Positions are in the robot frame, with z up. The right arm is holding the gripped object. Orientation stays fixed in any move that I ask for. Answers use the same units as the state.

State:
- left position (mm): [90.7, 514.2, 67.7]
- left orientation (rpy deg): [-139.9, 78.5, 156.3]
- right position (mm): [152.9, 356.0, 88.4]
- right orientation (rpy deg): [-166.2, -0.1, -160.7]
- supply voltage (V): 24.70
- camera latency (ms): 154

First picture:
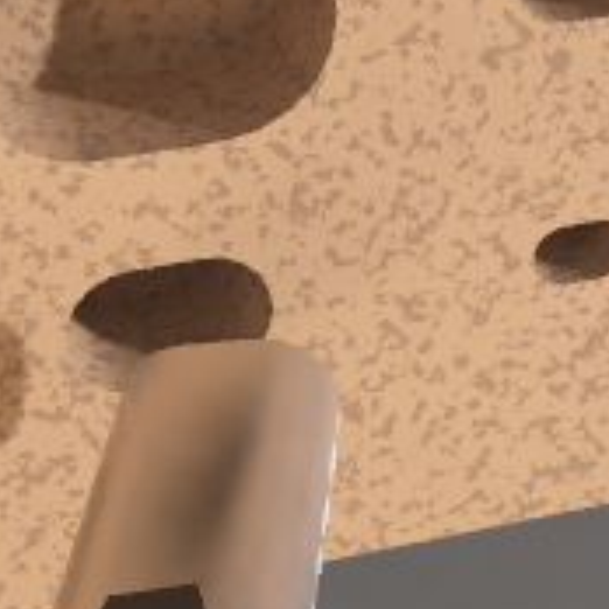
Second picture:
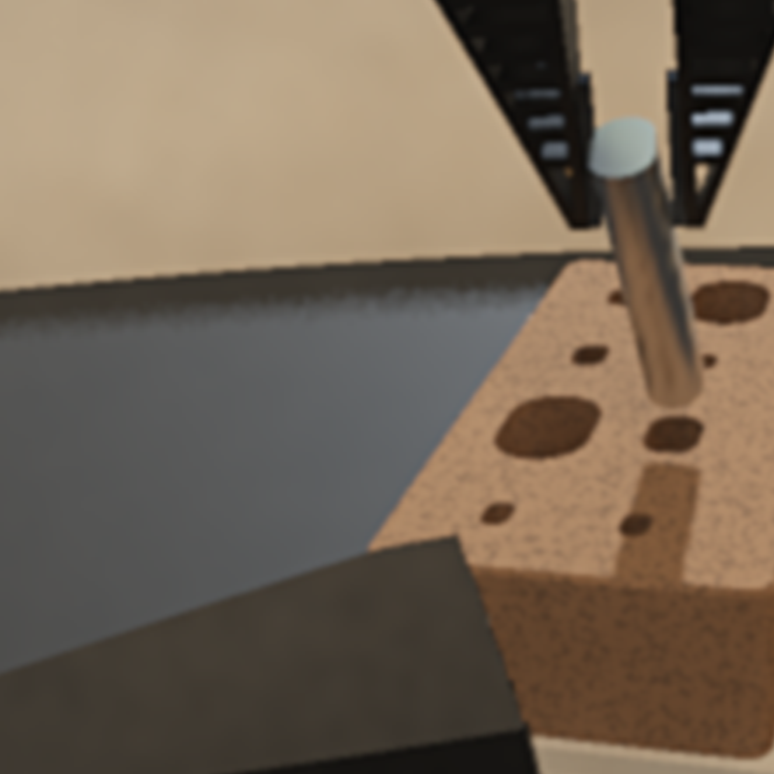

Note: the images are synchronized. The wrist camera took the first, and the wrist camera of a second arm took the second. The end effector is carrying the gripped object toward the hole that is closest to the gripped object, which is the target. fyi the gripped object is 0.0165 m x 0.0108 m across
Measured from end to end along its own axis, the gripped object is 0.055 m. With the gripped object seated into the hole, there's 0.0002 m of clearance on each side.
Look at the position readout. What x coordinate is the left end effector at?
90.7

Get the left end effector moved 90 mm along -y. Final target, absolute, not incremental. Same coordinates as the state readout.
[90.7, 424.2, 67.7]
